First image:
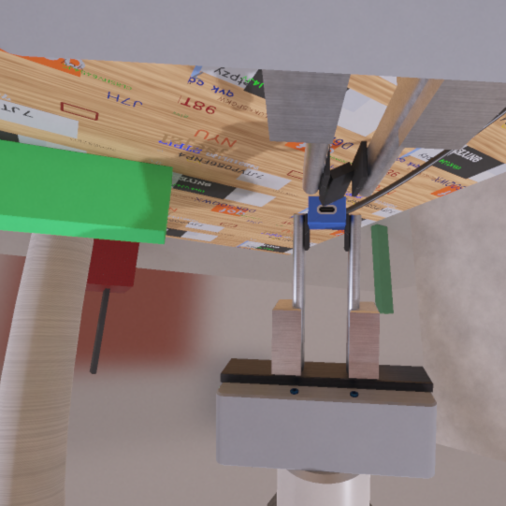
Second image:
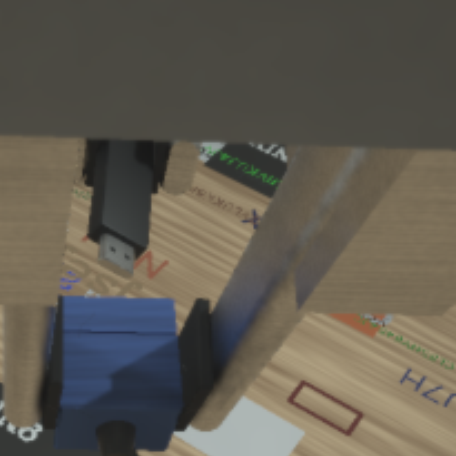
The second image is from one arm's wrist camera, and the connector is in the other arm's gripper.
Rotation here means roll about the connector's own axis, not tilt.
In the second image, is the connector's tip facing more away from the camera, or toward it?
Toward

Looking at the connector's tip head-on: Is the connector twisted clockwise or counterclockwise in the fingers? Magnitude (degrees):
Clockwise, 27.8°

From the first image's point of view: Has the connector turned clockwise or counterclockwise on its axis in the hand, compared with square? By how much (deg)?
Counterclockwise, 27.8°
